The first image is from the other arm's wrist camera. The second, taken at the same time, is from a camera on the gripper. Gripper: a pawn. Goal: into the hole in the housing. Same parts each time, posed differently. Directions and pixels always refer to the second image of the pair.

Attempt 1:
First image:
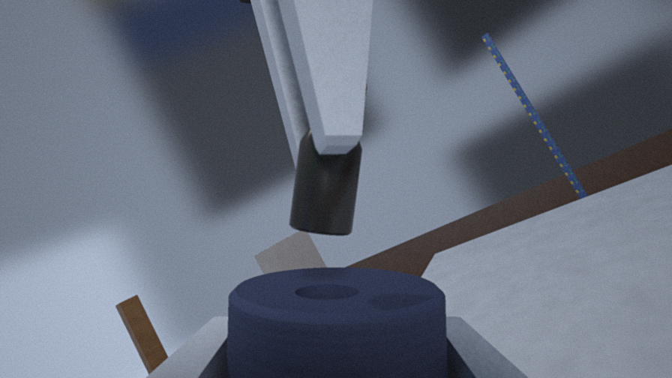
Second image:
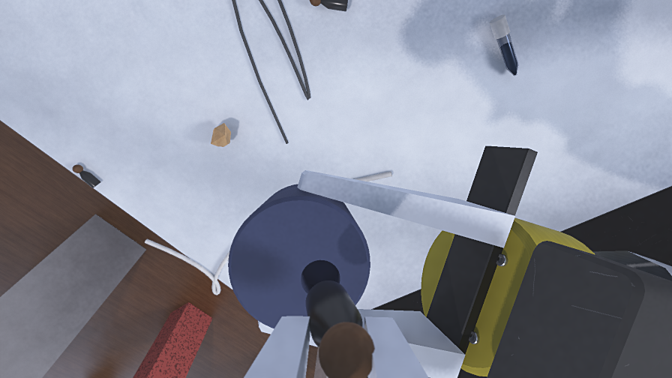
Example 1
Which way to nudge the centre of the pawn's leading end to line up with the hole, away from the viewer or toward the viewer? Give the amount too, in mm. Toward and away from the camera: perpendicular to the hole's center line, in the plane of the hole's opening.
toward, 1.9 mm
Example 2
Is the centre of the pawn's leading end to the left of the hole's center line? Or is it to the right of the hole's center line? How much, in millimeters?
right, 1.5 mm

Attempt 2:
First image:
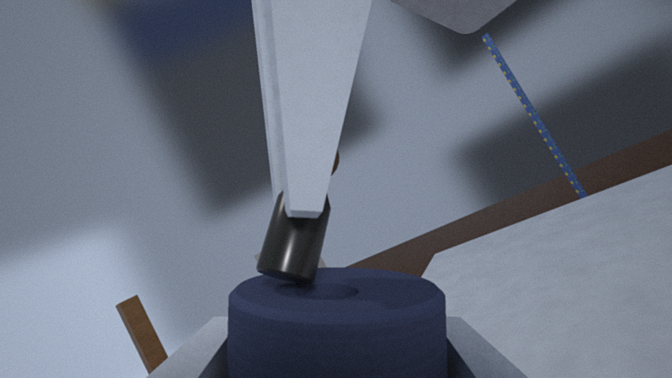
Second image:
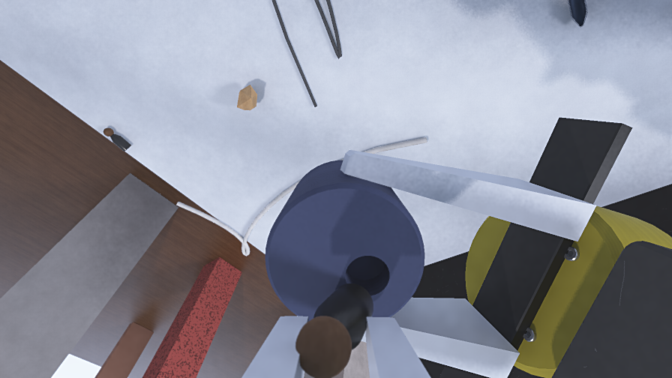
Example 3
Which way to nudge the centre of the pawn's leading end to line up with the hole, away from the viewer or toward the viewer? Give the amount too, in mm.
toward, 7.1 mm
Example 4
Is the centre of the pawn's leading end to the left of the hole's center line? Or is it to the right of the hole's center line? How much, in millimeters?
left, 5.2 mm

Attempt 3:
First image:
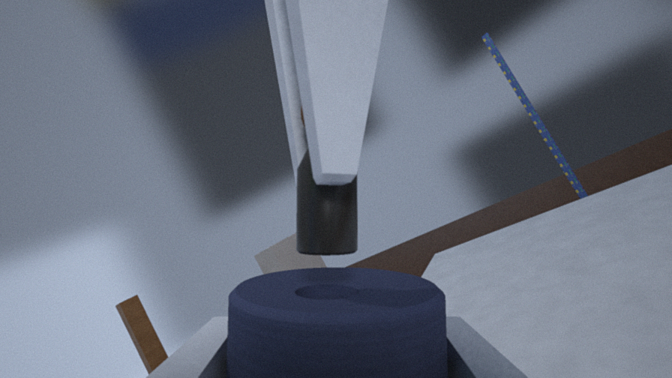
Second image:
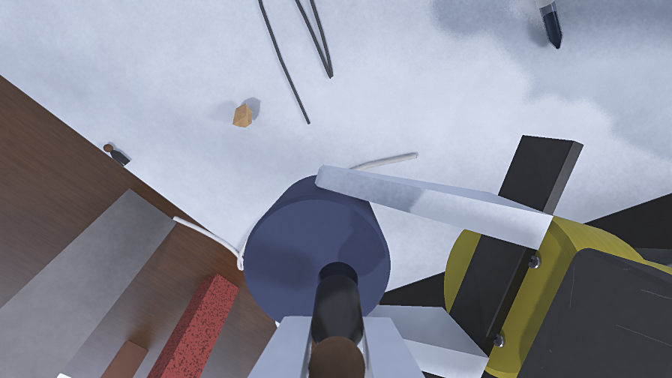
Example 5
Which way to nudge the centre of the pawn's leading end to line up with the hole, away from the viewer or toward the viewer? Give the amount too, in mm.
0.0 mm
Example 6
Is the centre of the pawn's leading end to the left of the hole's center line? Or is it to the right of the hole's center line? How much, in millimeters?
0.0 mm

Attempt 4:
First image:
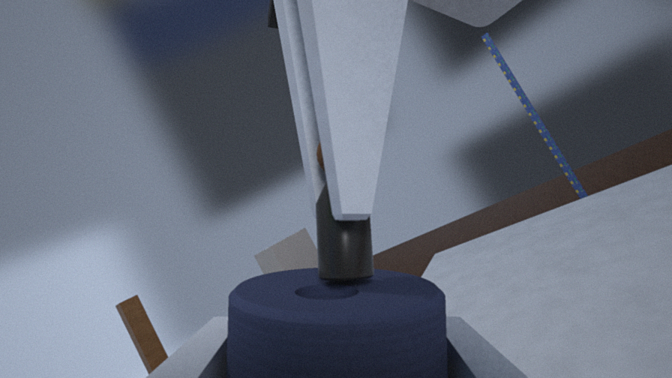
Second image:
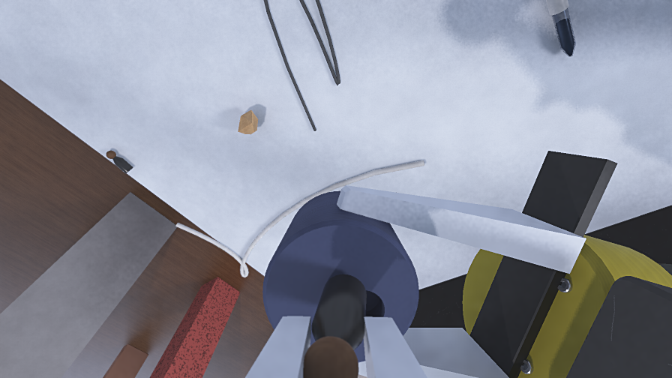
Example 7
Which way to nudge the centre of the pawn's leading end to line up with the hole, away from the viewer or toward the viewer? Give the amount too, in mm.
away, 6.3 mm
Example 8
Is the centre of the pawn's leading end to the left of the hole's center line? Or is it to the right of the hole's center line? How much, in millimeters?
left, 4.7 mm

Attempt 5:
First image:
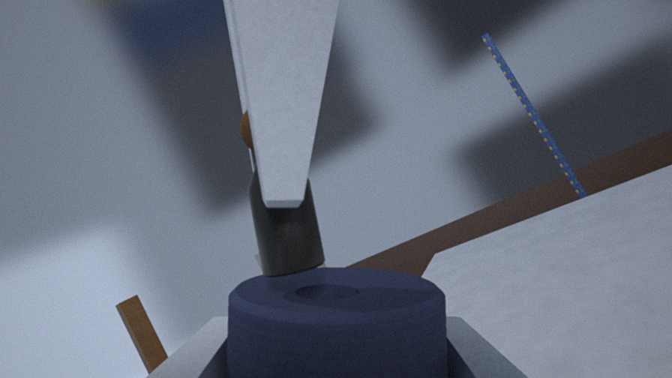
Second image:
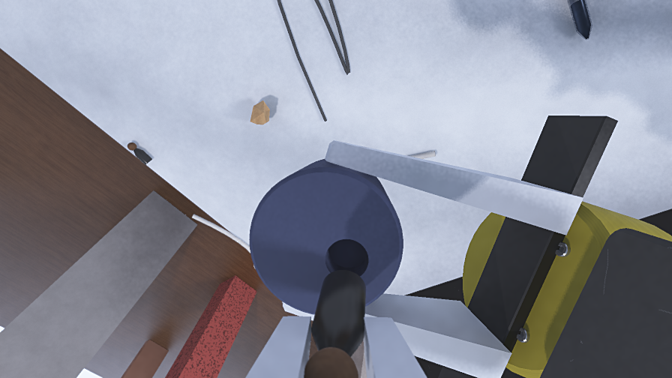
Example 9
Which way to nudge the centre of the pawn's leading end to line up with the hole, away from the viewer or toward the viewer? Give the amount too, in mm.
toward, 6.3 mm
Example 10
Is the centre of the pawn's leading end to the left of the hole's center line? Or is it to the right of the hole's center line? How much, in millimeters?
0.0 mm
